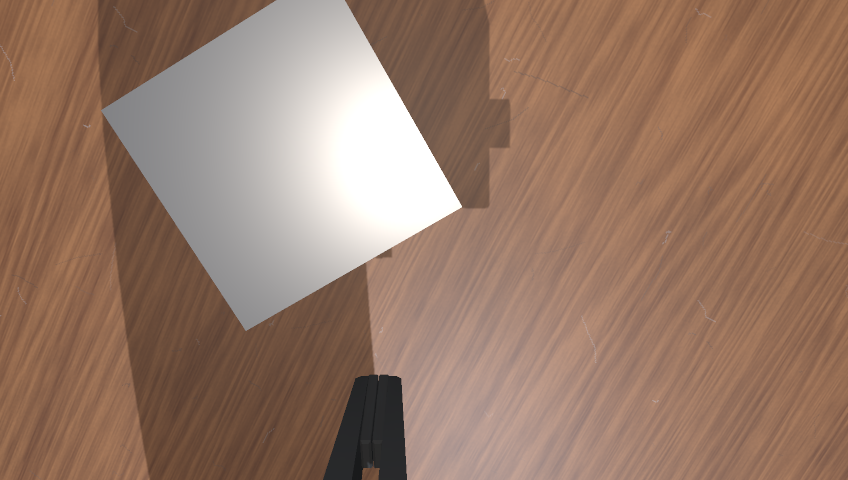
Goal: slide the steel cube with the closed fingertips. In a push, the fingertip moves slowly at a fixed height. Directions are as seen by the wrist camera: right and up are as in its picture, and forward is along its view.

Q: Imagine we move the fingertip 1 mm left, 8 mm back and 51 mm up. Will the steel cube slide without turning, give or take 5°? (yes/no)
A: no

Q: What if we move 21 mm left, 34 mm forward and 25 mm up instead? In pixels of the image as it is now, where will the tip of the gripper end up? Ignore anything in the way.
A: (317, 269)

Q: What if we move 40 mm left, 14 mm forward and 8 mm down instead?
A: (228, 402)
